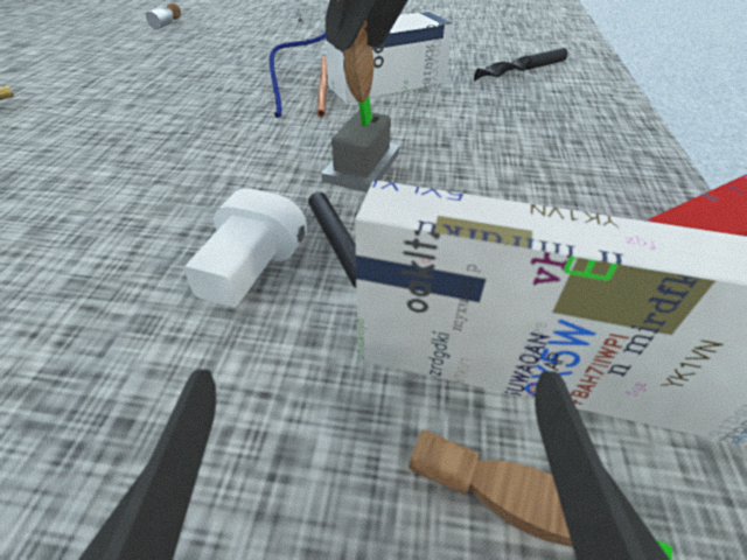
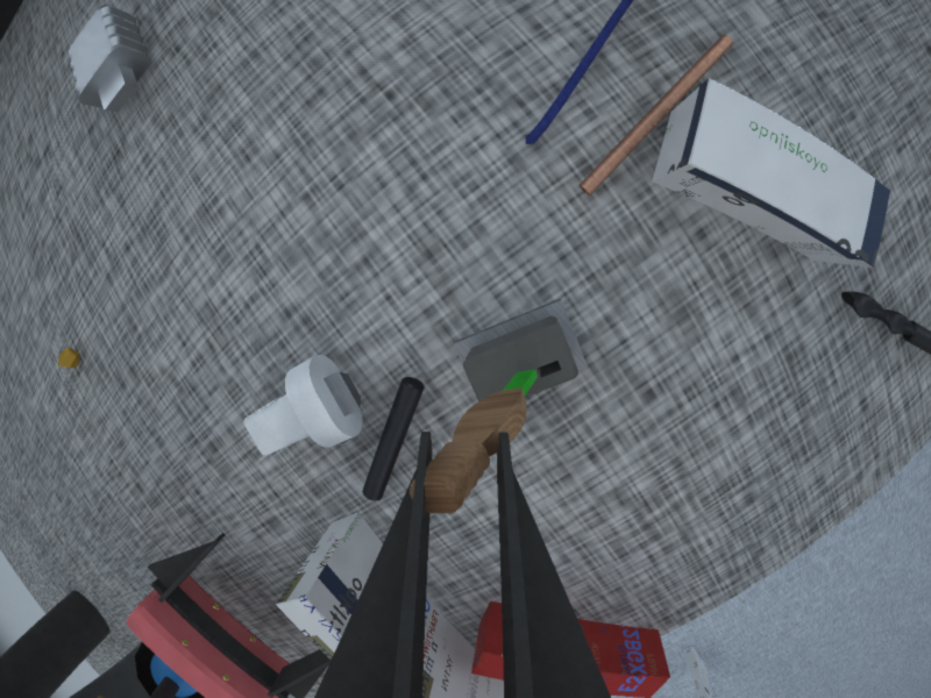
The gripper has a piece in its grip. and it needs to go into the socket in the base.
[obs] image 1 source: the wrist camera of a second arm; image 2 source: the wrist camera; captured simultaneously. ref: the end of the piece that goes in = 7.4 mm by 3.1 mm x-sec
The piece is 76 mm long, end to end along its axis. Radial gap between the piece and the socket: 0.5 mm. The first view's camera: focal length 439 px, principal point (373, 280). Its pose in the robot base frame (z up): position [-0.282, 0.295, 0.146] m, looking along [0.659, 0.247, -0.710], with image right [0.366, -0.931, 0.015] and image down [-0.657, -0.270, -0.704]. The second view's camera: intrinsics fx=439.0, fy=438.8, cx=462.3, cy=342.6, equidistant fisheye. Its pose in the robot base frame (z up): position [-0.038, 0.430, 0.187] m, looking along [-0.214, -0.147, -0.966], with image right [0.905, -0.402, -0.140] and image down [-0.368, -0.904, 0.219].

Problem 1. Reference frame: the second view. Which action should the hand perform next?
Swing the piece's back end 17 degrees to the right and 6 degrees nearer to the camera, pivoting on its leading end. Roll it 6 degrees anticlockwise, as seen from its back end. Move the piece 8.5 mm to the right and 0.7 mm nearer to the camera. Then guide it straight in.
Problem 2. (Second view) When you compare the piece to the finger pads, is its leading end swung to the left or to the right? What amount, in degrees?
Right, 24 degrees
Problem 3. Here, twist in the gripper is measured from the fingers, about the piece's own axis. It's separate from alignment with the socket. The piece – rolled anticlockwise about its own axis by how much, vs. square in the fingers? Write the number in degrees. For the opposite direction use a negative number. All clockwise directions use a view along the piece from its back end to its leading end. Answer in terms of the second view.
21
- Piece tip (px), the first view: (366, 122)
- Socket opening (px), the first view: (374, 119)
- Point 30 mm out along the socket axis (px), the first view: (375, 66)
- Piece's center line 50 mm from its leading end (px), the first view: (355, 41)
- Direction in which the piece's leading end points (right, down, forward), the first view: [0.09, 0.46, 0.88]
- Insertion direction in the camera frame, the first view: [-0.02, 0.70, 0.71]
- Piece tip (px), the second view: (527, 374)
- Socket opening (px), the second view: (549, 368)
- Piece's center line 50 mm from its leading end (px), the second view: (475, 443)
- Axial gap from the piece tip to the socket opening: 1.5 mm
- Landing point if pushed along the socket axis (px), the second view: (527, 373)
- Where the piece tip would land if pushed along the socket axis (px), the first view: (366, 124)
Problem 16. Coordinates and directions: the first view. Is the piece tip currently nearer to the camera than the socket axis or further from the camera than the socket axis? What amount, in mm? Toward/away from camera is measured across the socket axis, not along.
Nearer, 7.2 mm
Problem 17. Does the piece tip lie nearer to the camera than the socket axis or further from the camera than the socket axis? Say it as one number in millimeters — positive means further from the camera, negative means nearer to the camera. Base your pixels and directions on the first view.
-7.2
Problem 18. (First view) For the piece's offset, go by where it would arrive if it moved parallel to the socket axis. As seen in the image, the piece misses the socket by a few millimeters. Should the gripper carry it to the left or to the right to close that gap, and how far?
To the right, 4.6 mm
